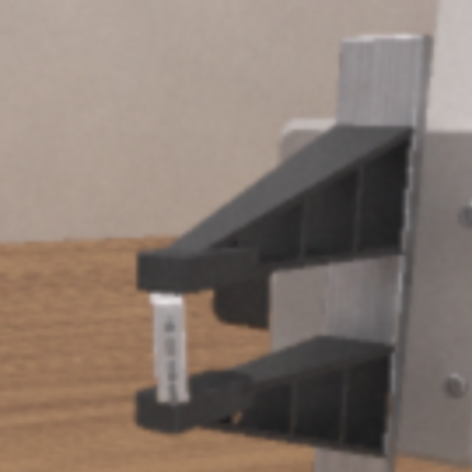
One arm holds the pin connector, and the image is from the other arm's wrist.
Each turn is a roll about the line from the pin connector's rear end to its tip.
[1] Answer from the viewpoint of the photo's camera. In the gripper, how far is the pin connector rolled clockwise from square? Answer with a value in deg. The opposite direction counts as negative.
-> -5
